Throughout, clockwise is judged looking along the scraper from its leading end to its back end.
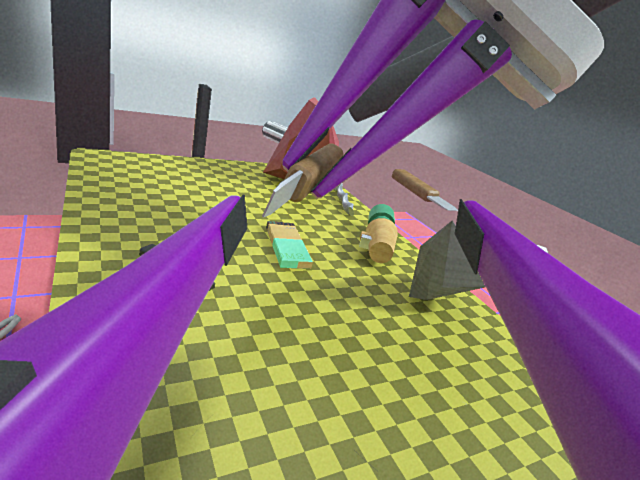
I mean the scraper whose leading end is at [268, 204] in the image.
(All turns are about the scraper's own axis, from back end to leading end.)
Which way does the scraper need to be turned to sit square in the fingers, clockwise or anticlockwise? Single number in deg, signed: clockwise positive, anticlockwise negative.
13
